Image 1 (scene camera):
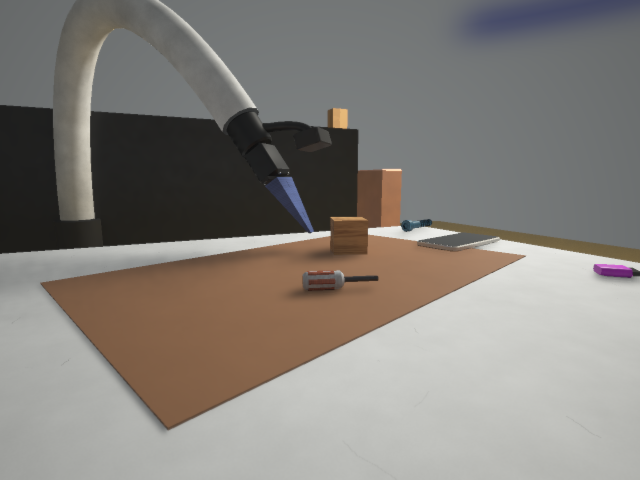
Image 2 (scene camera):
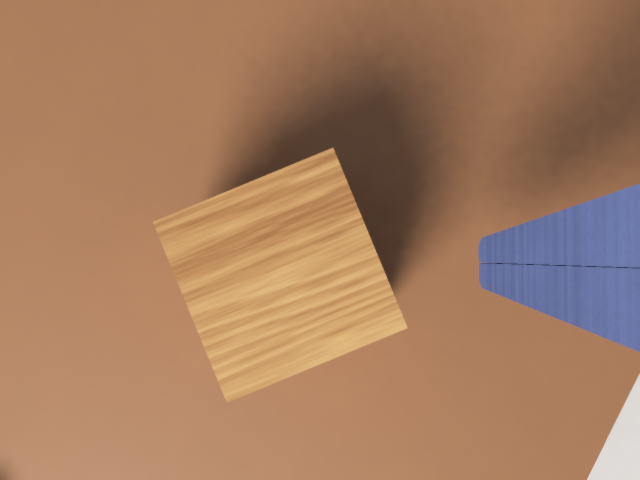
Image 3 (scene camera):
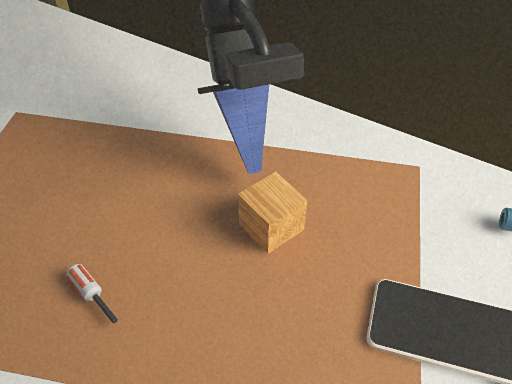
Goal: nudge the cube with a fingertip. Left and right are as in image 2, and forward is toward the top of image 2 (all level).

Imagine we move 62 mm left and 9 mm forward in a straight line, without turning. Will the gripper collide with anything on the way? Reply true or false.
true
